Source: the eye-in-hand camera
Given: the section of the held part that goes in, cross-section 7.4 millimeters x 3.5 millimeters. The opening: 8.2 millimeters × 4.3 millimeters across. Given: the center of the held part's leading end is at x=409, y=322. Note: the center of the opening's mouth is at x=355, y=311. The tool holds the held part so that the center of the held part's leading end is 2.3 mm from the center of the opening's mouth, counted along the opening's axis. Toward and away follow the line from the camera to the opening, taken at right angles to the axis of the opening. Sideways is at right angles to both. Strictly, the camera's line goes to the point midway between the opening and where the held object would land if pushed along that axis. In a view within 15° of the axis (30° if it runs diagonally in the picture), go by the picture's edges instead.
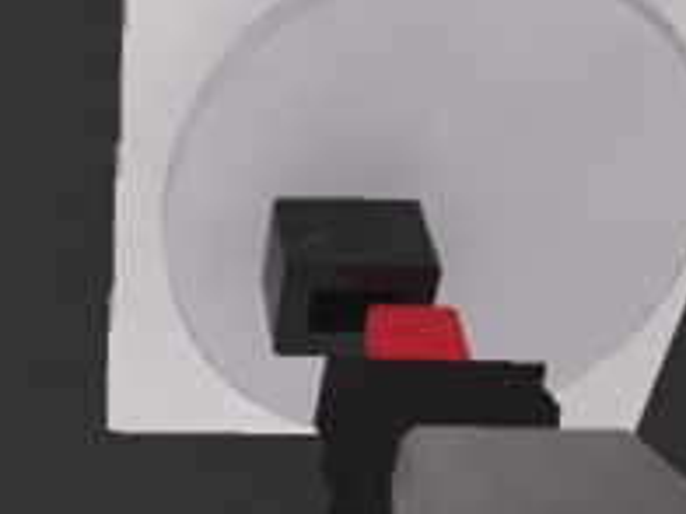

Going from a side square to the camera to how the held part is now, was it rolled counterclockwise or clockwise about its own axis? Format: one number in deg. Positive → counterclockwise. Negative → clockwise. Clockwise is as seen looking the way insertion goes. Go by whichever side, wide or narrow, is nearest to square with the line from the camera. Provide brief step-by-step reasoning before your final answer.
Across its tip, its midline runs from x=366, y=321 to x=453, y=323
Square to the camera, that would run from x=366, y=334 to x=453, y=309
So it's rolled about 22° clockwise
So: -22
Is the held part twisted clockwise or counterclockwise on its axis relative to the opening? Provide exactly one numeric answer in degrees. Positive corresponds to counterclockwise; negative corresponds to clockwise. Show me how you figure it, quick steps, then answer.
Across its tip, its midline runs from x=366, y=321 to x=453, y=323
Matched to the opening, that would run from x=366, y=321 to x=453, y=323
So it's rolled about 0°
So: 0
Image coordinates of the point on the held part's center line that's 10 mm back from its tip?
x=427, y=396
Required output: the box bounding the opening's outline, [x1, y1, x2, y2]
[304, 290, 406, 333]
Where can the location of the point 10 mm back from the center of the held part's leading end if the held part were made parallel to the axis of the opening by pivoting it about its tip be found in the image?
x=430, y=394
